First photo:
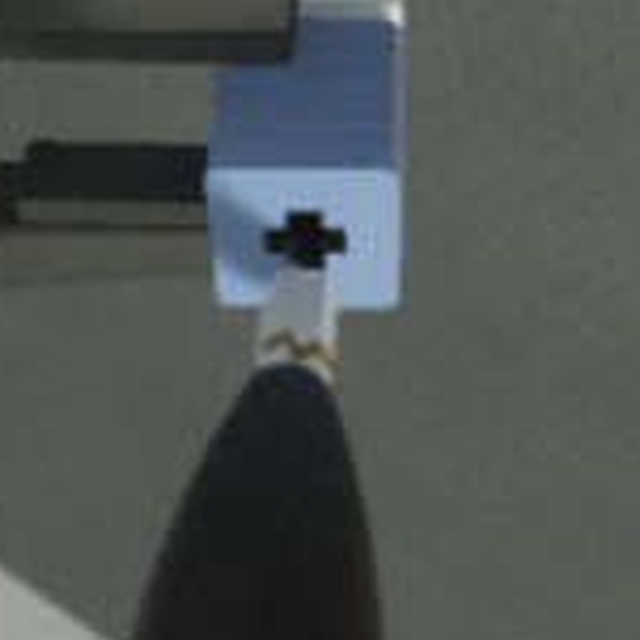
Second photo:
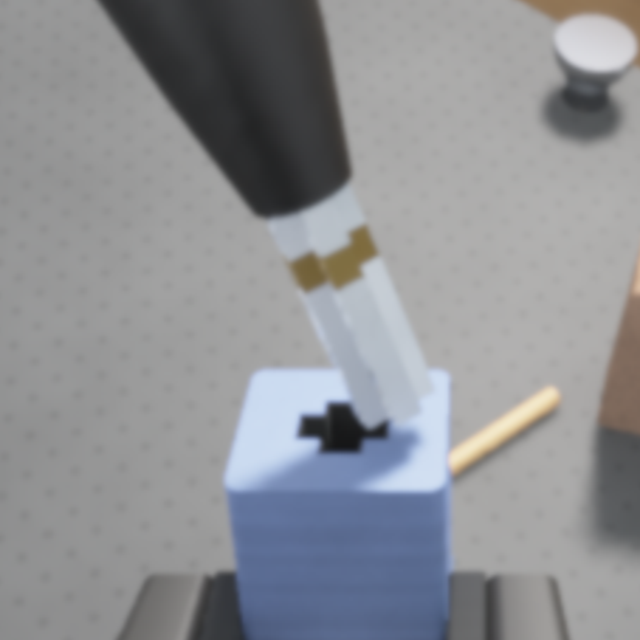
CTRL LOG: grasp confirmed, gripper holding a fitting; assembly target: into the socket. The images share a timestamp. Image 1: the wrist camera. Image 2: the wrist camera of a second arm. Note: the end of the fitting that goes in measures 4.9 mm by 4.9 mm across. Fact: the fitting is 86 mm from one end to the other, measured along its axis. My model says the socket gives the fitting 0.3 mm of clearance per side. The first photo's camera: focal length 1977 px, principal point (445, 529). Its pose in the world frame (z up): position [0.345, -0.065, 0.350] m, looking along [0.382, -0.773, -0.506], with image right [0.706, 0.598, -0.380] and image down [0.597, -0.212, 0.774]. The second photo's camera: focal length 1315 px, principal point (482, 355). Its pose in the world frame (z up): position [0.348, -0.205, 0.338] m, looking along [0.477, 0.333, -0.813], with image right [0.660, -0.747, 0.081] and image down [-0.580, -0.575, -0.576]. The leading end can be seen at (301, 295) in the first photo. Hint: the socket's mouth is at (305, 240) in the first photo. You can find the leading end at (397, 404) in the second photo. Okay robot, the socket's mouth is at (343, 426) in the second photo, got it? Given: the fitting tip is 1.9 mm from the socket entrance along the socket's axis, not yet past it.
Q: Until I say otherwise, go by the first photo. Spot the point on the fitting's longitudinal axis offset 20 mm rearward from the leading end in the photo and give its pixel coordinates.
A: (283, 440)
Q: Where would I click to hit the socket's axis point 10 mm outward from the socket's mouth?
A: (299, 344)
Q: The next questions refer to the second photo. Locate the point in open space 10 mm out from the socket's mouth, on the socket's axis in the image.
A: (333, 287)
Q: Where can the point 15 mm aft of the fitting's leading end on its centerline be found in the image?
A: (304, 195)
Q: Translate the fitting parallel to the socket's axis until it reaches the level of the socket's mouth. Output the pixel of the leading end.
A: (398, 429)
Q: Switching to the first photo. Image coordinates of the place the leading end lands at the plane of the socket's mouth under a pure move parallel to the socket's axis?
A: (302, 276)
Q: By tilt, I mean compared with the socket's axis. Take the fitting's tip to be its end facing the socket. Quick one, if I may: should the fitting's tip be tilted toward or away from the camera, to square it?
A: Toward
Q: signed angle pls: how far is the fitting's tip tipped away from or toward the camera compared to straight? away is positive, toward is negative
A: +18°
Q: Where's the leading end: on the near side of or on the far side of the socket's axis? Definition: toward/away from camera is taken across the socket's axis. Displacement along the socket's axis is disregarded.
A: far side
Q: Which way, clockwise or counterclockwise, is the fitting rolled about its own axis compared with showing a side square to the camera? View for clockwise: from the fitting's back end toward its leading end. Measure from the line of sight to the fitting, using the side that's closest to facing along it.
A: counterclockwise
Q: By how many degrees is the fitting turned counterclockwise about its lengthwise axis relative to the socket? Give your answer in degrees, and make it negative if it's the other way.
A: 25
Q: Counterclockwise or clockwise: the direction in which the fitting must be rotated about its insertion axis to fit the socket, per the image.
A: clockwise
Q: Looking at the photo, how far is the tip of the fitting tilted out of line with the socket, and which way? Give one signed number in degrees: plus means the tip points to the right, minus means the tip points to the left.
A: 2°
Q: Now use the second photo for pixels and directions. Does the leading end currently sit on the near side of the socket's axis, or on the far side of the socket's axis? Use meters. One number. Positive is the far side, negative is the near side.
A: -0.0007
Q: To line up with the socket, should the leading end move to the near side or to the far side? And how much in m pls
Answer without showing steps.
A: 0.0007 m to the far side
